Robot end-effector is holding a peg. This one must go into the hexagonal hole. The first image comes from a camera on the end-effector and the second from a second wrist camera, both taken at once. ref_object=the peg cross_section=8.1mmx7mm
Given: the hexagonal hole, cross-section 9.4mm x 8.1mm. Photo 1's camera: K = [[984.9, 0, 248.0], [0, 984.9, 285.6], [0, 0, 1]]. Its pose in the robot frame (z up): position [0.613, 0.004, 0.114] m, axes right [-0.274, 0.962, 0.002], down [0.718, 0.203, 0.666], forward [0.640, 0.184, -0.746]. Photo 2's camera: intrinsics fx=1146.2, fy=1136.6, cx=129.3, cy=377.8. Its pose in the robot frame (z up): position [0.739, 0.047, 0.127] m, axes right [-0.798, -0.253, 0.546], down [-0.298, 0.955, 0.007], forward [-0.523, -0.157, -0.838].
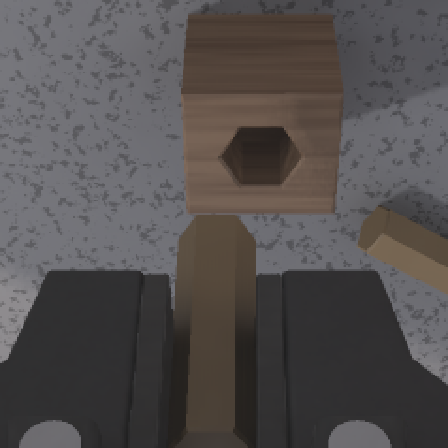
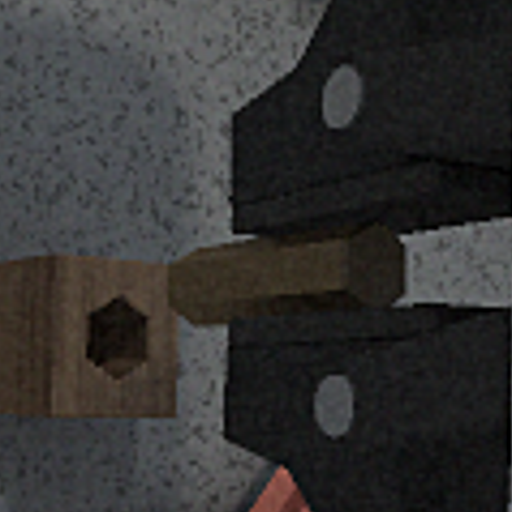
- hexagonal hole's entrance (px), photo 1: (261, 158)
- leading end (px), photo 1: (217, 237)
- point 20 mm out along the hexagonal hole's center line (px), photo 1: (264, 272)
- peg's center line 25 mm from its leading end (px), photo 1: (212, 434)
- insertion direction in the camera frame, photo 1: [0.00, -0.67, 0.75]
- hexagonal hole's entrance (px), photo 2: (120, 338)
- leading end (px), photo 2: (195, 287)
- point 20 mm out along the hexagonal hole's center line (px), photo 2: (231, 333)
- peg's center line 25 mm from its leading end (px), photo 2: (359, 269)
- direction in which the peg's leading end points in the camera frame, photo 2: [-0.49, -0.01, 0.87]
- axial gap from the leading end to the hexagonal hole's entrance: 14.2 mm
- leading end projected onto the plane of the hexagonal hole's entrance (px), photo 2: (119, 295)
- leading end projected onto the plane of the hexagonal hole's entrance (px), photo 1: (219, 159)
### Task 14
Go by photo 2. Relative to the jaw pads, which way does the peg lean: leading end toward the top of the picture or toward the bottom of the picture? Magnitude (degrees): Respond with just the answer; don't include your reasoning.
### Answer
0°
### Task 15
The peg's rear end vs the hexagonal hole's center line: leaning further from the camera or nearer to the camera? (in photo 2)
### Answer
nearer
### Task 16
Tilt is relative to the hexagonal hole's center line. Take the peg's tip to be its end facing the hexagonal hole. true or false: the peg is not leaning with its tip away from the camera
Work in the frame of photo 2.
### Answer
false
